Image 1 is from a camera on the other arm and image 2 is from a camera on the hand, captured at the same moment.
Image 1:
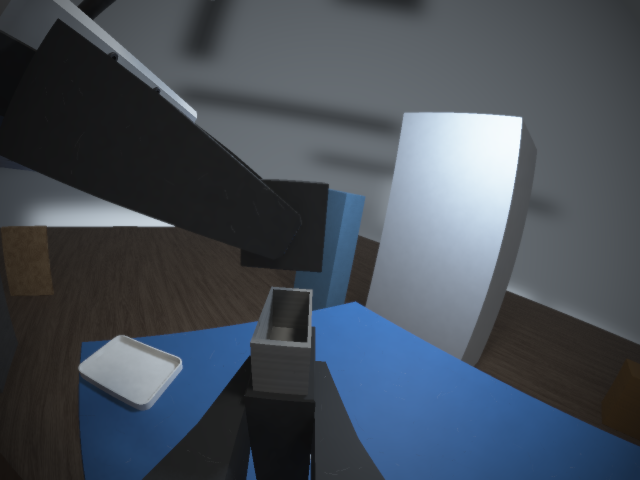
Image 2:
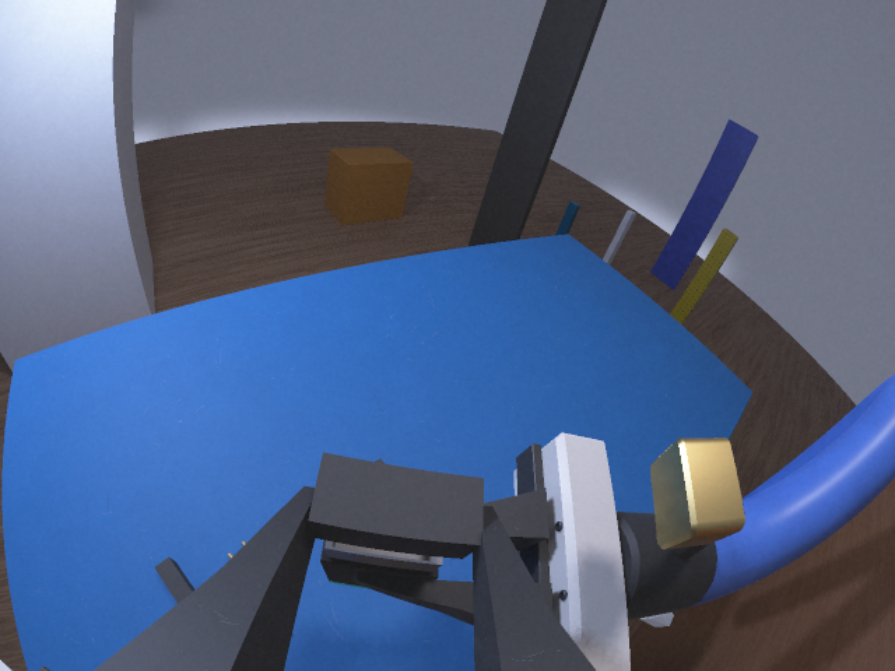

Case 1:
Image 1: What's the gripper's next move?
It's lined up and straight, so slide it straight on.
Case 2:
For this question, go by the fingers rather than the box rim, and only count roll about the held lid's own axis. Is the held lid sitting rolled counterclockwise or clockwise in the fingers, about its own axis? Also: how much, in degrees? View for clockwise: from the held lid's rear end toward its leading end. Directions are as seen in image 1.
0.0°
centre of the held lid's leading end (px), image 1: [289, 247]
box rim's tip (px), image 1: [287, 311]
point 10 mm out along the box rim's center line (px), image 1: [288, 284]
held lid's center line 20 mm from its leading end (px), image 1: [293, 183]
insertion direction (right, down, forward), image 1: [-0.08, 0.97, 0.23]
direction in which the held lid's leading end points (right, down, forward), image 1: [-0.08, 0.97, 0.23]
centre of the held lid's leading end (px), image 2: [392, 521]
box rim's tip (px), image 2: [386, 536]
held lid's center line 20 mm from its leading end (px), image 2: [400, 501]
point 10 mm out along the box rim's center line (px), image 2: [388, 529]
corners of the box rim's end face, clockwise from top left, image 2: [332, 504], [444, 521], [442, 564], [324, 548]
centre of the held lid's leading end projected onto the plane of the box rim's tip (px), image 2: [386, 536]
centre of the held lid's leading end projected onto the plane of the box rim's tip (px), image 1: [286, 311]
